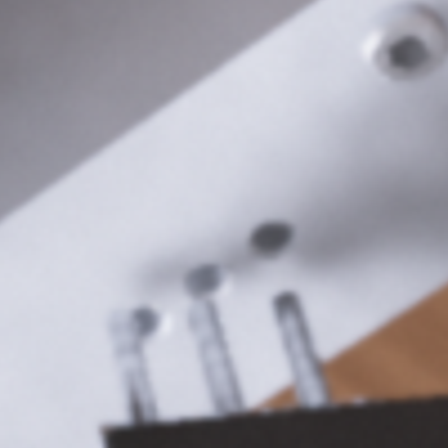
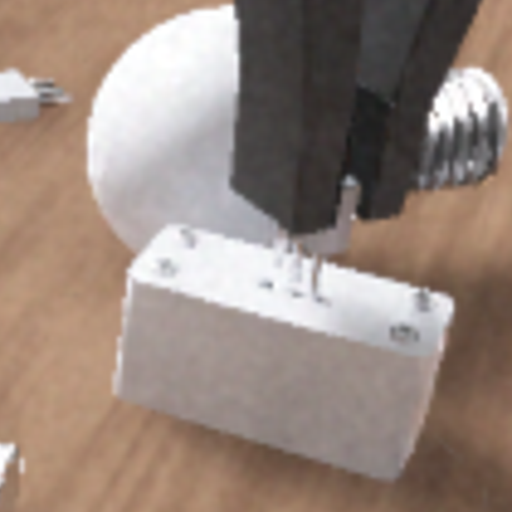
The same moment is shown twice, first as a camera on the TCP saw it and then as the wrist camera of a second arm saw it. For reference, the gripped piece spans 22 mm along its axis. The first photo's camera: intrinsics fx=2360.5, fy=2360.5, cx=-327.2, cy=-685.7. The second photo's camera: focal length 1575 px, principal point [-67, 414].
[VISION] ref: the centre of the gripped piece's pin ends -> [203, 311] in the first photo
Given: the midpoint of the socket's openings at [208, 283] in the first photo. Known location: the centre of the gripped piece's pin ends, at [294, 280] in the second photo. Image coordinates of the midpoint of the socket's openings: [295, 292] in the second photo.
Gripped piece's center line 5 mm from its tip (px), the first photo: [222, 380]
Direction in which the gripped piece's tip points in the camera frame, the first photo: [-0.02, -0.43, 0.90]
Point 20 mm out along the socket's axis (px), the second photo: [315, 190]
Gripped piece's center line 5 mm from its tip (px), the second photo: [299, 255]
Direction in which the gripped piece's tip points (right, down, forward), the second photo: [-0.04, 0.82, 0.57]
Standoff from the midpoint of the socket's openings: 2.0 mm
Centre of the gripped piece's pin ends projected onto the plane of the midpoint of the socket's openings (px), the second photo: [292, 290]
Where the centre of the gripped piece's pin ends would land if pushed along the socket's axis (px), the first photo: [195, 285]

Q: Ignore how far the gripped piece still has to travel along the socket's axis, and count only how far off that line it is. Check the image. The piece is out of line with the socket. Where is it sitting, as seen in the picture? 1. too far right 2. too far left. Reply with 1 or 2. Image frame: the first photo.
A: 2

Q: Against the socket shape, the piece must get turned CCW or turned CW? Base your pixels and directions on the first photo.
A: CCW

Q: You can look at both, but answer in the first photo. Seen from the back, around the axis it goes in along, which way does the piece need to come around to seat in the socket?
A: Counterclockwise

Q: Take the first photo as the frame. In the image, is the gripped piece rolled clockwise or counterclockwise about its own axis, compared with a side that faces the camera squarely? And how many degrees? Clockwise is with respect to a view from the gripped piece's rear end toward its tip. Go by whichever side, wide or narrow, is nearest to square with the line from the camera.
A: Clockwise, 10°

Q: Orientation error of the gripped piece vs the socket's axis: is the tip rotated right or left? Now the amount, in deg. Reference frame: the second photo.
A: 0°
